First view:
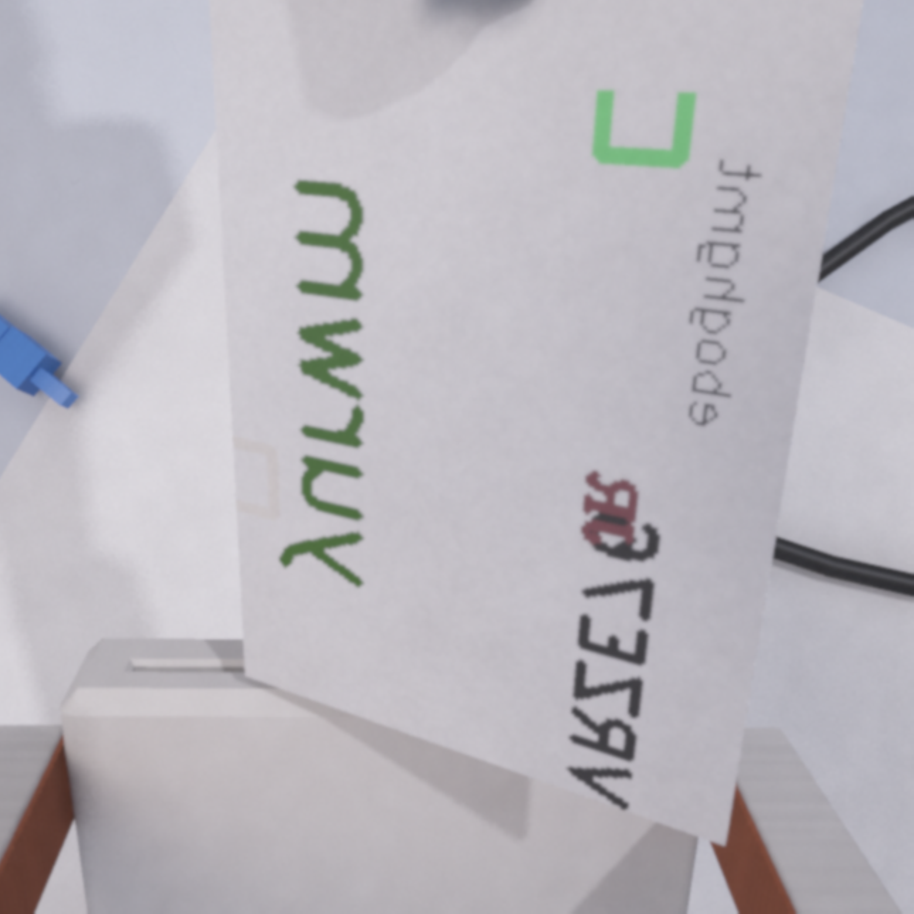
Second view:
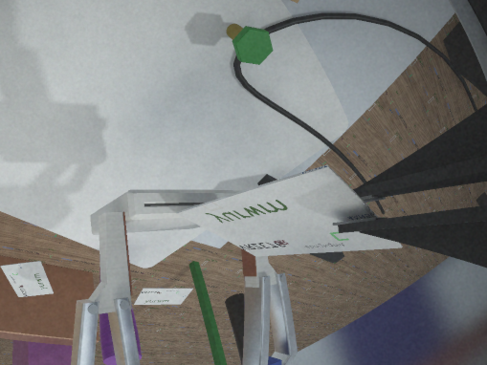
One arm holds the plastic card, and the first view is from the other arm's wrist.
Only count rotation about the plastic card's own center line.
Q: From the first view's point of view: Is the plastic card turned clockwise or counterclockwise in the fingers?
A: clockwise

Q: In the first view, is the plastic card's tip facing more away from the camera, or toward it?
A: away

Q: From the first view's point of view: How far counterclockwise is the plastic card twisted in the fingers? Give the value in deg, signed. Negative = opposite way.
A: -27

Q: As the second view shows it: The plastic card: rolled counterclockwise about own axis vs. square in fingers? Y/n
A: no
